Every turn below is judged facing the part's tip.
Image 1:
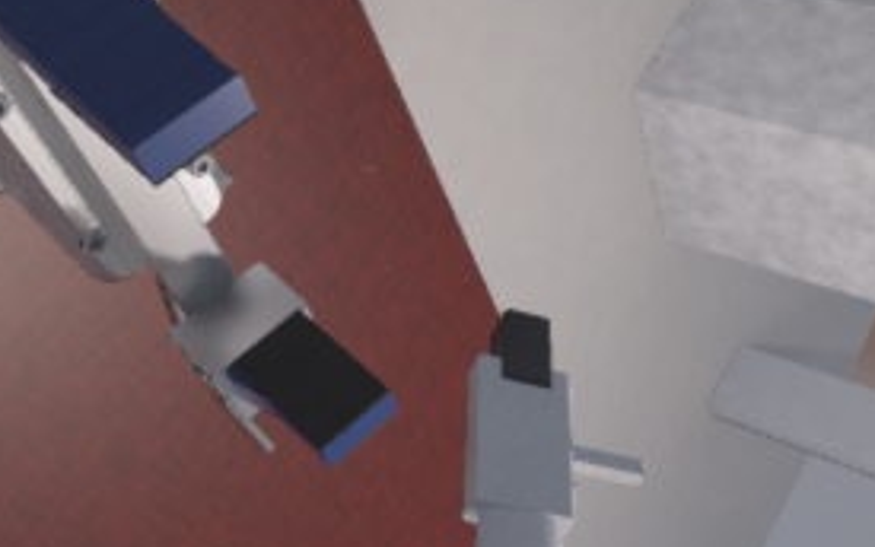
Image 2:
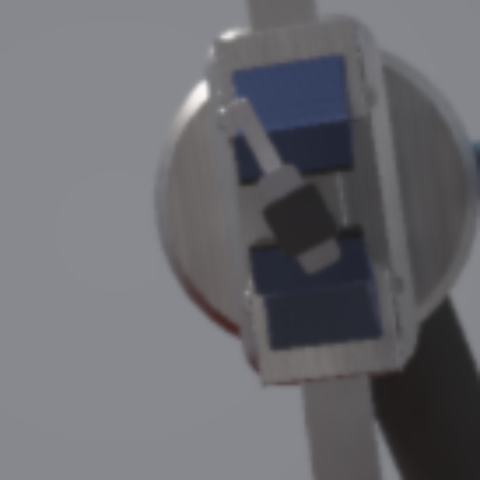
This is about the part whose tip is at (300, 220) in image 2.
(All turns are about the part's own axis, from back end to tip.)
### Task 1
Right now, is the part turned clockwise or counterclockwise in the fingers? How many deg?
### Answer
20 degrees counterclockwise
